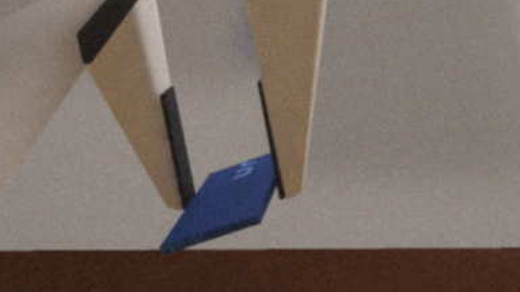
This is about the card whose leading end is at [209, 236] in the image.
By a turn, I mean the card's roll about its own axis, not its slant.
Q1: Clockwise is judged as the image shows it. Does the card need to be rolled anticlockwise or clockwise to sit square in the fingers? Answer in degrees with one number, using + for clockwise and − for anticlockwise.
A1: 12
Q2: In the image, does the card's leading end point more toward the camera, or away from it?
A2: Toward
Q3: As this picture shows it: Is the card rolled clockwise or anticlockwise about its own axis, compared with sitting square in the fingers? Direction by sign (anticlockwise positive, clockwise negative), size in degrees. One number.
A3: 12
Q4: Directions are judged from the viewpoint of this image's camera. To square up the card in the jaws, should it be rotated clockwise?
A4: Yes
